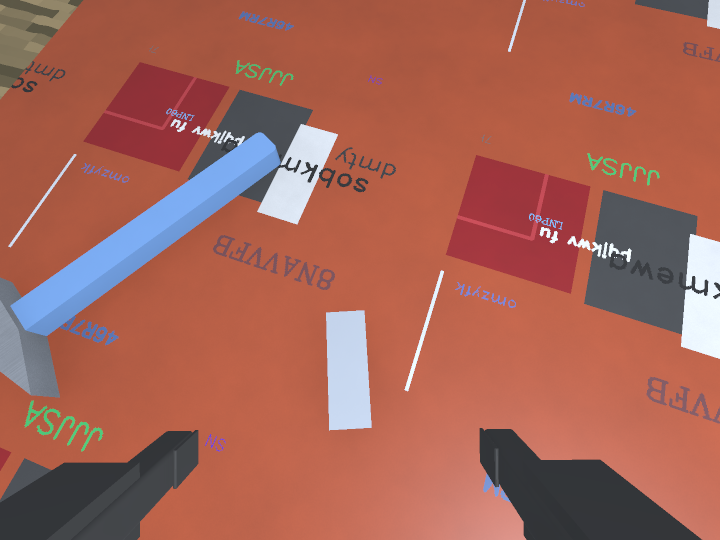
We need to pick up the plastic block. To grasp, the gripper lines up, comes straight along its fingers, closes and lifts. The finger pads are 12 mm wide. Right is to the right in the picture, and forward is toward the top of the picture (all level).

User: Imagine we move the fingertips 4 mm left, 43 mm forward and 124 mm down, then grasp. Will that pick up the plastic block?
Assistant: Yes

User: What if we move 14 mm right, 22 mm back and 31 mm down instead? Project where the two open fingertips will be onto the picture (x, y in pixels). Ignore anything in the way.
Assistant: (256, 502) and (501, 501)

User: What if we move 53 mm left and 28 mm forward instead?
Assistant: (69, 365) and (329, 363)

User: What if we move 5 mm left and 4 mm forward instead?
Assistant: (185, 434) and (462, 432)

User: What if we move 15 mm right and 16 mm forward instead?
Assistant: (246, 400) and (517, 397)

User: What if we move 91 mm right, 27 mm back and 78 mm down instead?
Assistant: (430, 496) and (626, 495)

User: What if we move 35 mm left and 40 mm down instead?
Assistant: (155, 441) and (376, 440)
